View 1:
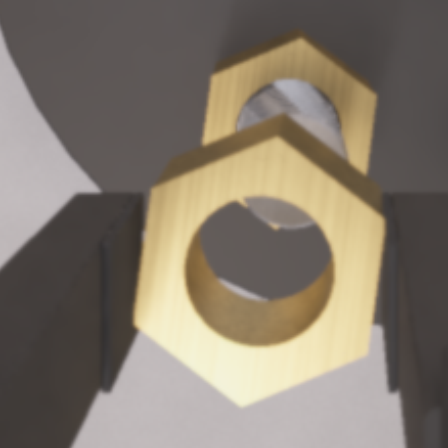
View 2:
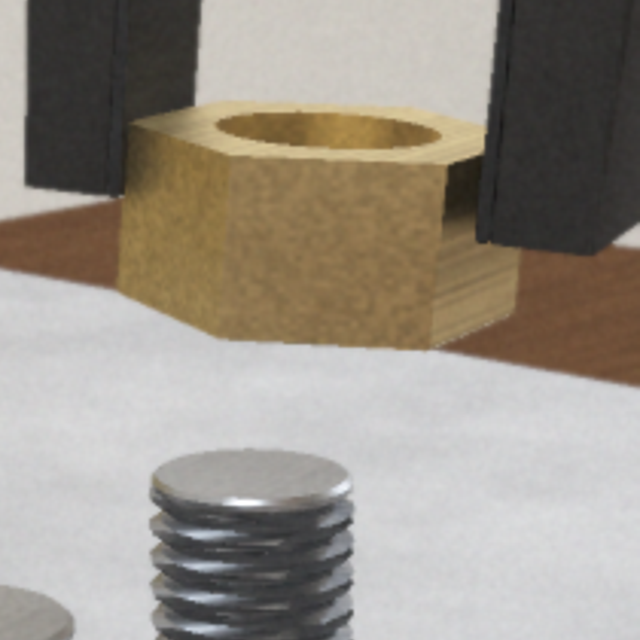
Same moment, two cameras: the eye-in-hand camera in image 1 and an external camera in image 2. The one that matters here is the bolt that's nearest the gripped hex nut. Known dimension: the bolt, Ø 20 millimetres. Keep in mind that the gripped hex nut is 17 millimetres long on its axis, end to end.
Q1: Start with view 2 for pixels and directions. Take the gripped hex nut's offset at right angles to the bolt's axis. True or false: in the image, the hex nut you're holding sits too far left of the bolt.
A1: False
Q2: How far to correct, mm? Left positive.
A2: 6 mm
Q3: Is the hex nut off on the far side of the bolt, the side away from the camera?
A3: Yes
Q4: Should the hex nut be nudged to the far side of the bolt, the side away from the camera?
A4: No
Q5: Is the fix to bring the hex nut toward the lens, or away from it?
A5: Toward the lens, 3 mm.
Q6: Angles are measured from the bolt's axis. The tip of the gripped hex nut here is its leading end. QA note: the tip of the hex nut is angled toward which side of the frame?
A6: Left
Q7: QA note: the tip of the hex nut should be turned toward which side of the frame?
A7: Right
